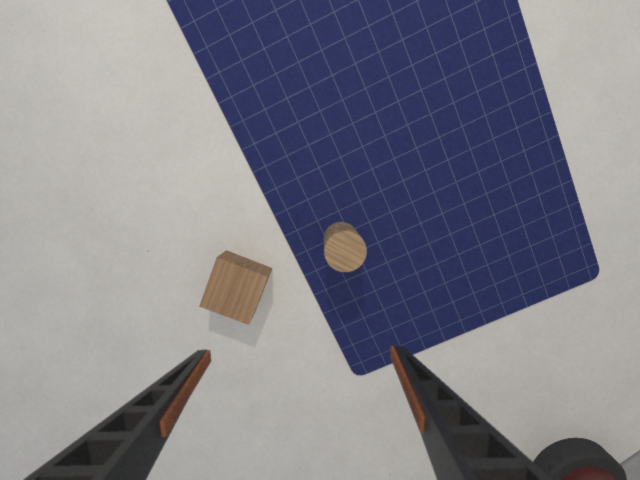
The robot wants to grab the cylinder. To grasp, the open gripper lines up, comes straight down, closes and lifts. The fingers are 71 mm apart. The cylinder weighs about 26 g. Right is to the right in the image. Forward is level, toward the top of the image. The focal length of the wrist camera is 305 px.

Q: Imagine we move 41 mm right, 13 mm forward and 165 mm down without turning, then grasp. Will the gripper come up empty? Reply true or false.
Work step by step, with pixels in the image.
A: Open fingertips: [317, 241] and [394, 239]
Their height above the table: 9 mm
Way in: clear.
The fingers overlap it by 43 mm from their tips.
Width at the pads: 32 mm
Once gripped, the pads press on it head-on.
Weight: about 26 g
Center of mass: [343, 244], 0 mm horizontally from the middle of where it's gripped
The pads can hold that.
Answer: false

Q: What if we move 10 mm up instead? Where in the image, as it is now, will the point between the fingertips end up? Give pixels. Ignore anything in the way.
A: [298, 369]

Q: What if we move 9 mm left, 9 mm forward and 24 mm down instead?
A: [283, 307]

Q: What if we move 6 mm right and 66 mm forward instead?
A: [314, 185]
